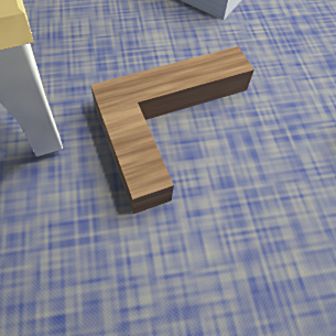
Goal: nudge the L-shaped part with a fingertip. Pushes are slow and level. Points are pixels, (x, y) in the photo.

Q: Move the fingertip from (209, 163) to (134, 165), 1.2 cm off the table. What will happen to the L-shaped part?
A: It slides, and turns clockwise by about 20° (seen from above).
